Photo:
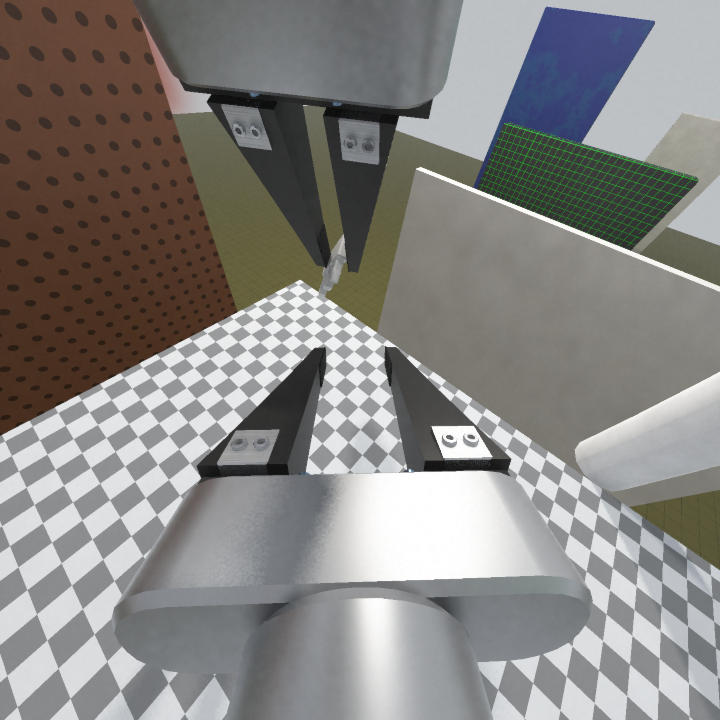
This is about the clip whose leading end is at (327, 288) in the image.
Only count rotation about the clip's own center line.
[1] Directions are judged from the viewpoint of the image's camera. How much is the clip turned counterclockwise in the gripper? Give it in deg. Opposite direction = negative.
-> -30
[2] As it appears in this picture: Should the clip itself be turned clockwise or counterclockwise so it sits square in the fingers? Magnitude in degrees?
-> counterclockwise, 30°
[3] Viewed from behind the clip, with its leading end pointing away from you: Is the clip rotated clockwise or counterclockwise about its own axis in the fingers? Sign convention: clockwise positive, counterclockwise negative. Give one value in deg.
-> -30
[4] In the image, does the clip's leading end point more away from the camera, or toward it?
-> toward
